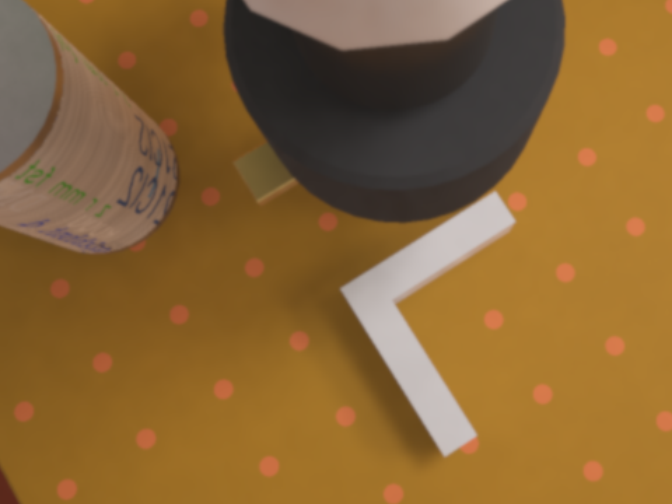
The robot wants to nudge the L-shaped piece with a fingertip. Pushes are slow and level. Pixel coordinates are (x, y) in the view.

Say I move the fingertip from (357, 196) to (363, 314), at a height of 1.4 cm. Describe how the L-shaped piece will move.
It slides, and turns counterclockwise by about 10° (seen from above).
